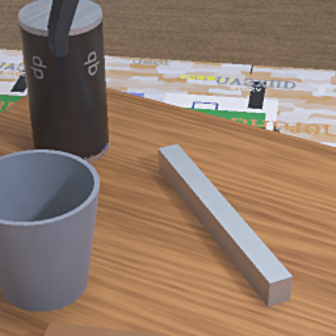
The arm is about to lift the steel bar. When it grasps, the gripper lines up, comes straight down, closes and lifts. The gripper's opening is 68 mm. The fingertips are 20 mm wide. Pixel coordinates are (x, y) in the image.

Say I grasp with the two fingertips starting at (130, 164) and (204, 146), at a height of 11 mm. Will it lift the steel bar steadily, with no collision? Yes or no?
No
